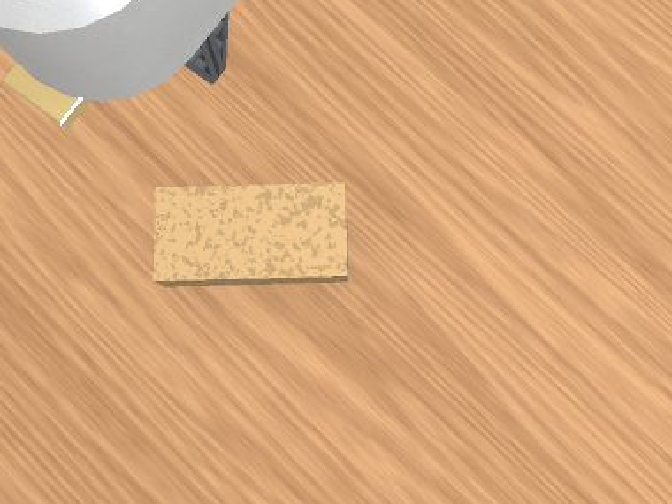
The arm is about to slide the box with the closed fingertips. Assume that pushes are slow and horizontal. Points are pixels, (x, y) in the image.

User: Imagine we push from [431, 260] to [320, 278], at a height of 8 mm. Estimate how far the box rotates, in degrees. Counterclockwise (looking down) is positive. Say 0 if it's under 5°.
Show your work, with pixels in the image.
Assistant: In the image, it goes mostly left.
The center of mass is at [253, 235].
The push's line passes below the center of mass.
Pushing left, below the center of mass, turns it clockwise.
Answer: -12
